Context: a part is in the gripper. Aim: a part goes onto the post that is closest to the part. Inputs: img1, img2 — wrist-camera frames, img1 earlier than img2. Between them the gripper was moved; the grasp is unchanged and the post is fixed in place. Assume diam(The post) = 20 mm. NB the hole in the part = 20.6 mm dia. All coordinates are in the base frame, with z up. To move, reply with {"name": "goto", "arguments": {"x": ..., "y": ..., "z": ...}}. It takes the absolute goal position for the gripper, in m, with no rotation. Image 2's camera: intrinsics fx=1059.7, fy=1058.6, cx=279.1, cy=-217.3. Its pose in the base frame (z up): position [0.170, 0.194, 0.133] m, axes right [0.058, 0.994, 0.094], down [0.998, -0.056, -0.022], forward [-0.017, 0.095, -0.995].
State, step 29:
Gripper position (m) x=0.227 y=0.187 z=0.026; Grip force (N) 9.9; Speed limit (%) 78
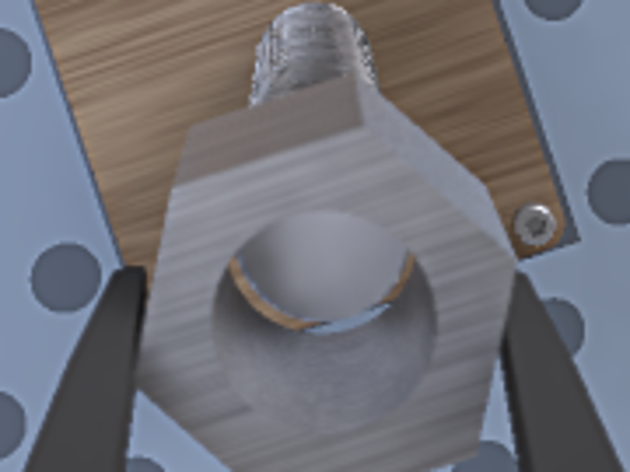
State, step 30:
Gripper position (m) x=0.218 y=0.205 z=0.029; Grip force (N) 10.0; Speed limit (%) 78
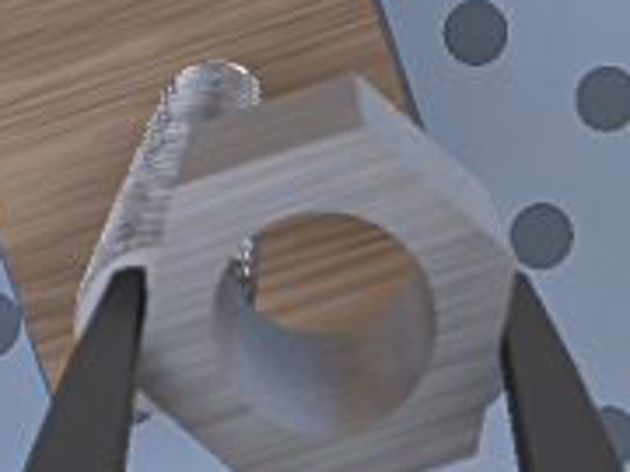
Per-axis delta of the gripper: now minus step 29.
x=-0.009 y=0.018 z=0.003
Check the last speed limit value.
78%
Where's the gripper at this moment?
x=0.218 y=0.205 z=0.029
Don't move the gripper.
{"name": "goto", "arguments": {"x": 0.218, "y": 0.205, "z": 0.029}}
